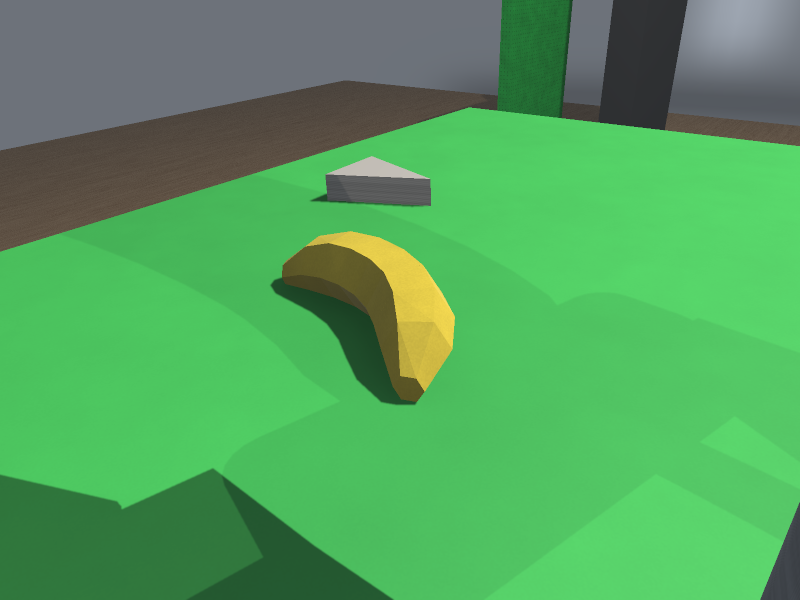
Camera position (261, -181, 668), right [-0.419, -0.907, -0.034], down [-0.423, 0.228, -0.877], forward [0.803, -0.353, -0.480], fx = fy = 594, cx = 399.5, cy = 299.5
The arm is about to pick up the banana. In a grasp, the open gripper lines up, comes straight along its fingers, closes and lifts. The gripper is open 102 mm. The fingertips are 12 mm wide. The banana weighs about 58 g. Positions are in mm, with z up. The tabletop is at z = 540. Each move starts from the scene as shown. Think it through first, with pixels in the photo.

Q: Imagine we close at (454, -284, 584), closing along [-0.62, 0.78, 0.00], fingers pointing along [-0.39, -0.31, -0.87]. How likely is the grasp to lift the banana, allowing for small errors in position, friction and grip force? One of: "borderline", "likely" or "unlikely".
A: Open fingertips: (376, 271) and (484, 181)
Their height above the table: 44 mm
Way in: clear.
Between the pads: nothing. They close 16 mm short of it.
Answer: unlikely

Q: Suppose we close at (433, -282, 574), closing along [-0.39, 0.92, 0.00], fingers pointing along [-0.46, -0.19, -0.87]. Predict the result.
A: Open fingertips: (365, 318) and (536, 223)
Their height above the table: 34 mm
Way in: clear.
Between the pads: nothing. They close 6 mm short of it.
Answer: The fingers miss it, and close on air.

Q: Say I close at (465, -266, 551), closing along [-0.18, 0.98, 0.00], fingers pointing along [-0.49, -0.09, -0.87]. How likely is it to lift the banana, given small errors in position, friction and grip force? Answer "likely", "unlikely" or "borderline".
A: Open fingertips: (279, 332) and (481, 260)
Their height above the table: 11 mm
Way in: clear.
The fingers overlap it by 24 mm from their tips.
Width at the pads: 32 mm
Once gripped, the pads press on it about 5° from head-on.
Weight: about 58 g
Center of mass: (377, 290)
The pads can hold that.
Answer: likely

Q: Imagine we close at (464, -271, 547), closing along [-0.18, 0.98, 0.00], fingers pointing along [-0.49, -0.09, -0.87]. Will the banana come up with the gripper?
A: Open fingertips: (294, 338) and (491, 265)
Their height above the table: 7 mm
Way in: clear.
The fingers overlap it by 28 mm from their tips.
Width at the pads: 32 mm
Once gripped, the pads press on it head-on.
Weight: about 58 g
Center of mass: (377, 290)
The pads can hold that.
Answer: Yes

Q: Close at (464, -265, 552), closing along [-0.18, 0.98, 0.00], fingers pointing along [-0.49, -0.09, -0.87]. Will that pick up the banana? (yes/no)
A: Open fingertips: (275, 330) and (480, 258)
Their height above the table: 12 mm
Way in: clear.
The fingers overlap it by 22 mm from their tips.
Width at the pads: 32 mm
Once gripped, the pads press on it about 10° from head-on.
Weight: about 58 g
Center of mass: (377, 290)
The pads can hold that.
Answer: yes
